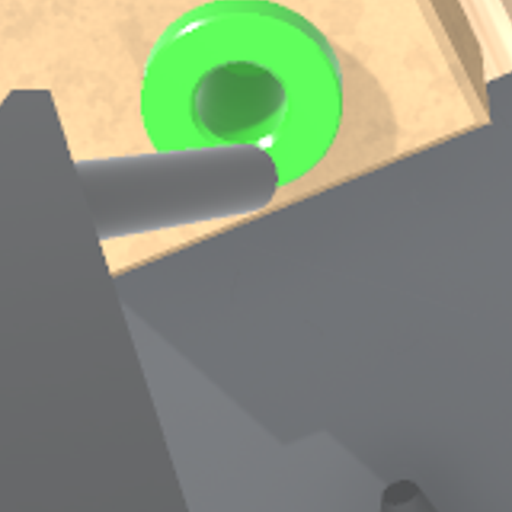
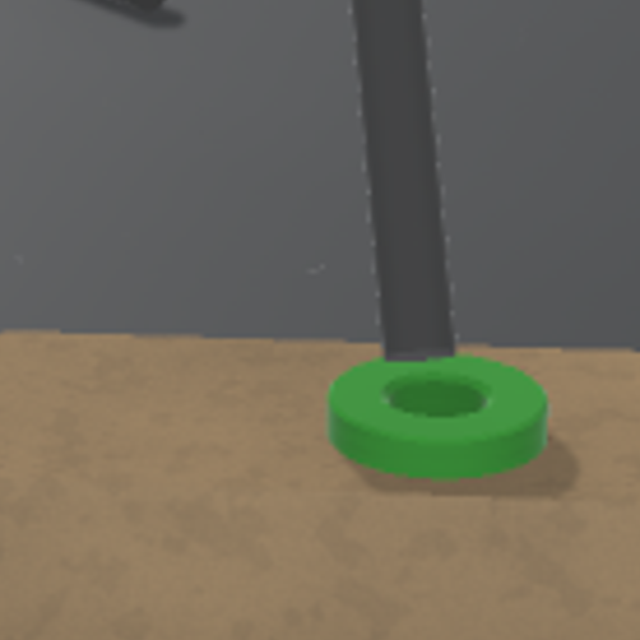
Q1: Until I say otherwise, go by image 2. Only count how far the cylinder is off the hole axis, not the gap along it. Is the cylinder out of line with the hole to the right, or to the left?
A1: left

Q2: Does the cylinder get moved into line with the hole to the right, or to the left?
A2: right

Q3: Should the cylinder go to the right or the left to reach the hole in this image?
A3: The right

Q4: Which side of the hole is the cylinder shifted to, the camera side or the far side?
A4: The camera side, 5.2 mm.

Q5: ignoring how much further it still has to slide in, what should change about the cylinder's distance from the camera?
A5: make it farther

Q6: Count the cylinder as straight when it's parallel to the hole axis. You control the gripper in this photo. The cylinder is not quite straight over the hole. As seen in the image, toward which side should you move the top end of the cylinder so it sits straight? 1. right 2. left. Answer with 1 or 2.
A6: 1

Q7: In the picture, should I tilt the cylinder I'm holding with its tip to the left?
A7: Yes

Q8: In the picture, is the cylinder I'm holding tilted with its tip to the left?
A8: No

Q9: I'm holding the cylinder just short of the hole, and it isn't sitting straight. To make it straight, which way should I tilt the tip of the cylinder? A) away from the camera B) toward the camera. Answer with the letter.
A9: A

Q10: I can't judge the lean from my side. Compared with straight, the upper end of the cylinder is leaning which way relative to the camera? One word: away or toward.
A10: away

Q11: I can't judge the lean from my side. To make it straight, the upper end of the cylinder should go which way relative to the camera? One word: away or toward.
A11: toward
